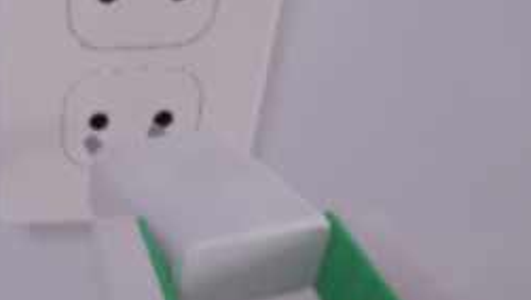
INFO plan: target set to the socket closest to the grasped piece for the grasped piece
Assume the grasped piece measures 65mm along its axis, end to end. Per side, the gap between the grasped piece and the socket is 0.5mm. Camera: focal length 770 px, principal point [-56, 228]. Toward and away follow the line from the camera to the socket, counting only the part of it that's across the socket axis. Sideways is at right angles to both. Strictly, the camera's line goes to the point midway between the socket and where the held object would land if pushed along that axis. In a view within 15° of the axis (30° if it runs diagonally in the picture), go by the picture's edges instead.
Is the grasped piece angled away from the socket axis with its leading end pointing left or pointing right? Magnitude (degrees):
14° left
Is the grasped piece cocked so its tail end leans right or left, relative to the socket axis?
Right
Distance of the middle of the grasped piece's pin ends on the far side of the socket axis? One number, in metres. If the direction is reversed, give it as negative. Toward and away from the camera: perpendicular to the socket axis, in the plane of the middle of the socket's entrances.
-0.0041
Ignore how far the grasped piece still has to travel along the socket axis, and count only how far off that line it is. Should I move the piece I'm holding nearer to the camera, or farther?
I should move it farther.
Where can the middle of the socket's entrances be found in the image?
[130, 120]
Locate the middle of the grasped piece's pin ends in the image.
[121, 135]
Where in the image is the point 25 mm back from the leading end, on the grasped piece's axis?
[163, 179]
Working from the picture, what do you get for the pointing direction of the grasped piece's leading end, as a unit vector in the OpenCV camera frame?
[-0.25, -0.54, 0.80]
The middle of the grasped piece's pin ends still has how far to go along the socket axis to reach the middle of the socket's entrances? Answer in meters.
0.0135 m
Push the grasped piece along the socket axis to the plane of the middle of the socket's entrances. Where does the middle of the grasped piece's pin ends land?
[113, 114]
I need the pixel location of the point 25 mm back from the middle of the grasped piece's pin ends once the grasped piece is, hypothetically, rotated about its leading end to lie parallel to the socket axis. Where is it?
[139, 181]
